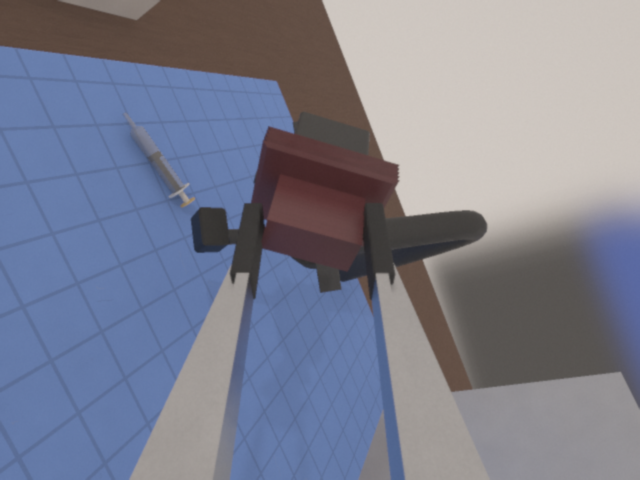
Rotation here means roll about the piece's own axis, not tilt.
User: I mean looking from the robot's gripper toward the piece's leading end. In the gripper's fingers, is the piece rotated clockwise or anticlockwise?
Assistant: Clockwise
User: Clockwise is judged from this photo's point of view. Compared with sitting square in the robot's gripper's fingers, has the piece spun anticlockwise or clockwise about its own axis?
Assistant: Clockwise
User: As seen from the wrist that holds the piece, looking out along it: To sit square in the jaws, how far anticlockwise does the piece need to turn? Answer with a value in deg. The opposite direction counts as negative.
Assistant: 14.7
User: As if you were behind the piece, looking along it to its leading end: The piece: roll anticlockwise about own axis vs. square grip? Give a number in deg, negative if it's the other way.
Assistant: -14.7
